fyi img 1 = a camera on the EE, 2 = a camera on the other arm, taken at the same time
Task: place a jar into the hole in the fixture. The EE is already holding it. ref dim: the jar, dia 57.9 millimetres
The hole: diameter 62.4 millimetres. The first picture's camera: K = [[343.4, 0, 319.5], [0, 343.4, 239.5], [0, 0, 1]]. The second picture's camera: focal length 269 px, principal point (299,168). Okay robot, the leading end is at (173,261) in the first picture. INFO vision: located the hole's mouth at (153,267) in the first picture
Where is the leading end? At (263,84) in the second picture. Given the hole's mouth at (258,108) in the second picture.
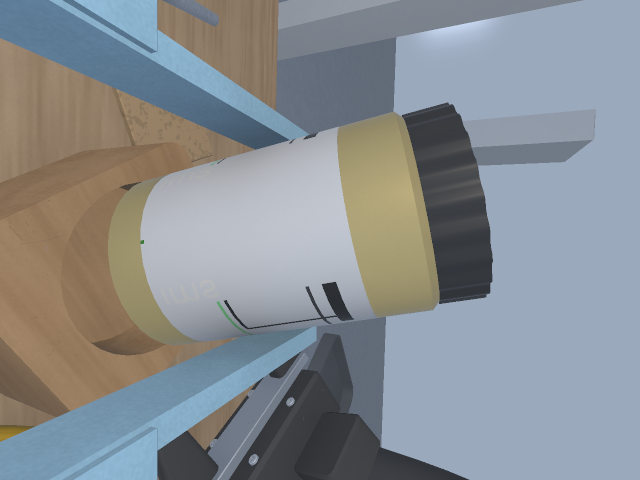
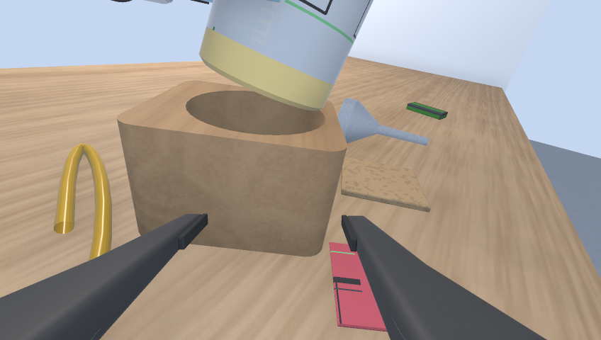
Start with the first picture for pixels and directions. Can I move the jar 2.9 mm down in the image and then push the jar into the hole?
Not yet. Tilt the jar's rear end 15 degrees down in the image and 8 degrees closer to the camera, pivoting on its leading end. Then make that move, and slide it straight in.
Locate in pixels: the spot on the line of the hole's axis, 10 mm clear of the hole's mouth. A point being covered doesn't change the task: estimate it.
(173,269)
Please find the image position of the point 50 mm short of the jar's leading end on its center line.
(305,233)
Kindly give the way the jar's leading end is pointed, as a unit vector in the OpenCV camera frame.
[-0.95, 0.19, 0.24]
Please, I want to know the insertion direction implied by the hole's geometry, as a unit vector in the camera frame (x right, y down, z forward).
[-0.91, -0.04, 0.41]
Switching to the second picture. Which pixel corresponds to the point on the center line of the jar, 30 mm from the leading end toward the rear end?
(289,15)
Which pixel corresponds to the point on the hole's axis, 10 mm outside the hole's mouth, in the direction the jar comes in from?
(260,86)
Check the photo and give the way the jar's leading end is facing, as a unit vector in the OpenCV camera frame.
[-0.40, 0.85, 0.35]
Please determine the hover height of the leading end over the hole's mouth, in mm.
10.4 mm
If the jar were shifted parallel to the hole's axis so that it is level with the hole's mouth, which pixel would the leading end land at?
(262,107)
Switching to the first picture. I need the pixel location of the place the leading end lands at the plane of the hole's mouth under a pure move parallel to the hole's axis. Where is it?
(152,259)
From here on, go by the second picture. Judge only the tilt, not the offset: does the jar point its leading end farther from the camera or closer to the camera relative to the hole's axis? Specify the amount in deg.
Closer, 4 degrees
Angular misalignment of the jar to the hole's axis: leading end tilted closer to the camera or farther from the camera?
Closer
